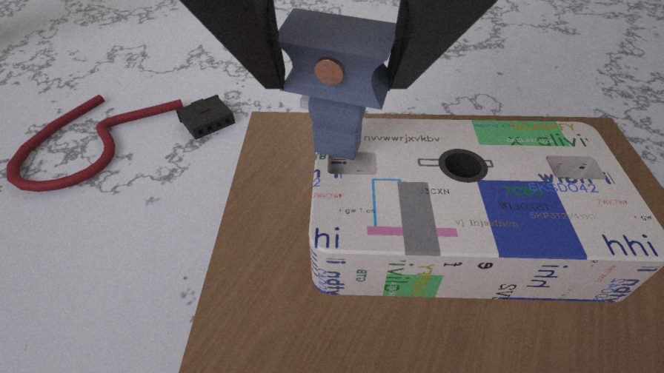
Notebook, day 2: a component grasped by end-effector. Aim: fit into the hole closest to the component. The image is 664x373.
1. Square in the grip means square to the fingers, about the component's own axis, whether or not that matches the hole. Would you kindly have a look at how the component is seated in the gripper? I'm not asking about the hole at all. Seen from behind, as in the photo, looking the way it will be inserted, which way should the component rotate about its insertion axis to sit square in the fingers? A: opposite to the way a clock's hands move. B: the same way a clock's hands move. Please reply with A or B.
A
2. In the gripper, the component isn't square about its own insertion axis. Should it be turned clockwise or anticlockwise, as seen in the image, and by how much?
anticlockwise, 17°
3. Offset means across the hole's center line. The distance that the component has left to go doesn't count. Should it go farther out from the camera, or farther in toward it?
Farther in toward the camera, 6 mm.
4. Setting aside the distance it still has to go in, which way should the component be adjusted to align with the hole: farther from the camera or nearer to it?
Nearer
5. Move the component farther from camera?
No
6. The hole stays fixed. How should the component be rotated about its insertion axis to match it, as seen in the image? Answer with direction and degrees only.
counterclockwise 15 degrees
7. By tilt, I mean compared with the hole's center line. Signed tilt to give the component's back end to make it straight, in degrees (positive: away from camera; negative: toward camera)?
+6°
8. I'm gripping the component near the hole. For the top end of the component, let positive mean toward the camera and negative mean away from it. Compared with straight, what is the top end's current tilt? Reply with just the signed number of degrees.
6
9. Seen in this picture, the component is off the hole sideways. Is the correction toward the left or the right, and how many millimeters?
Toward the right, 6 mm
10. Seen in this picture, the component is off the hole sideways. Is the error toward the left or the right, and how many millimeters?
Toward the left, 6 mm
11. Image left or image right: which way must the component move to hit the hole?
Image right
